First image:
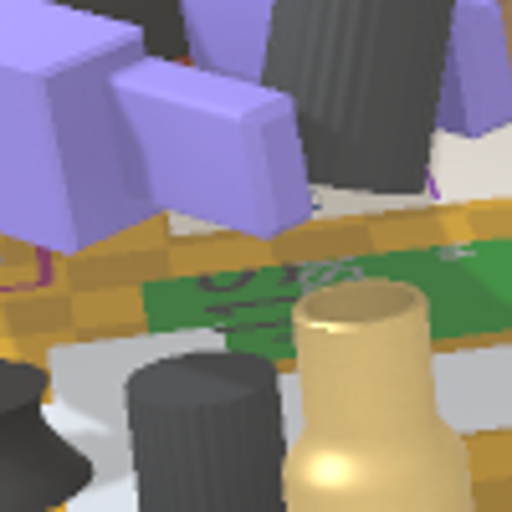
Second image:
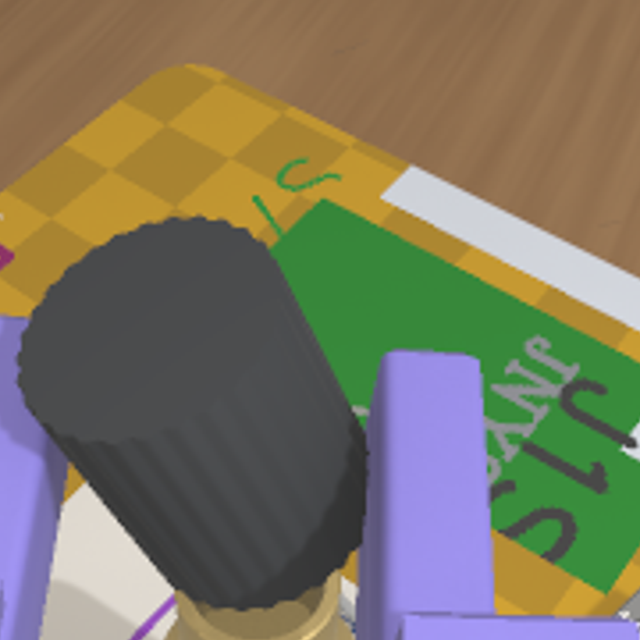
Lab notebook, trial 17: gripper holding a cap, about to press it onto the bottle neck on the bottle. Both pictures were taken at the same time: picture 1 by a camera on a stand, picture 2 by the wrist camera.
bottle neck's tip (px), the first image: (359, 302)
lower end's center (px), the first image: (336, 178)
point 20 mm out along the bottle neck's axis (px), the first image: (346, 178)
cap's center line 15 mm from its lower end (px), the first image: (351, 80)
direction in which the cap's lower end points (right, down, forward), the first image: [-0.18, 0.98, 0.10]
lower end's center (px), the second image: (261, 503)
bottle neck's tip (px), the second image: (257, 579)
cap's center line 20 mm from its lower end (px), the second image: (192, 396)
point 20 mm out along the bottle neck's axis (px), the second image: (255, 490)
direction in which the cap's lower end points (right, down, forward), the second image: [0.38, 0.71, 0.58]
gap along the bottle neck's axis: 20.0 mm
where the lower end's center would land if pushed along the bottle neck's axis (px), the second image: (262, 591)
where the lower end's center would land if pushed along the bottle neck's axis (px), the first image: (348, 301)
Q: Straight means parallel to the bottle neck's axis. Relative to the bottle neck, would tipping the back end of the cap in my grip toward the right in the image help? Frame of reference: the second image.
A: Yes
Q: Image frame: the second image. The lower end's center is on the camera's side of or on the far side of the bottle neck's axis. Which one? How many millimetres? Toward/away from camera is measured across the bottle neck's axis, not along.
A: 1.6 mm to the camera's side
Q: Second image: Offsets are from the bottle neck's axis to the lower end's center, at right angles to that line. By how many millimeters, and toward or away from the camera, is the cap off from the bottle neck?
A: 1.6 mm toward the camera.
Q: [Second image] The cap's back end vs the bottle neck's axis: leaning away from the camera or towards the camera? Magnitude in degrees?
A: 1° away
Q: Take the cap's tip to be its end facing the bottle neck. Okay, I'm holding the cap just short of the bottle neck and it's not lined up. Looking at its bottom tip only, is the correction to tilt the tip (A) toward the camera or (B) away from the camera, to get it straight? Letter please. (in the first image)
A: B
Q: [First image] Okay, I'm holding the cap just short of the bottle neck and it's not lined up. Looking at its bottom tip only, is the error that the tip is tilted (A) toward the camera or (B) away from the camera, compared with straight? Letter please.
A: A
